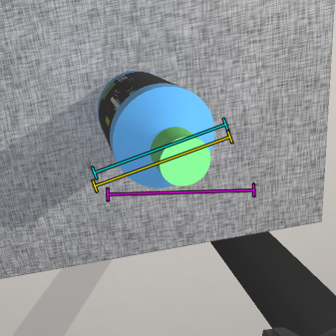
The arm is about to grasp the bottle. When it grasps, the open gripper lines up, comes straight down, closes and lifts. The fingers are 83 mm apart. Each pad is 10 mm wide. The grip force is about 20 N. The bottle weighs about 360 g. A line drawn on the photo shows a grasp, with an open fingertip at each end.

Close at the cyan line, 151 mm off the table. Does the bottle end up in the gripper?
Yes.
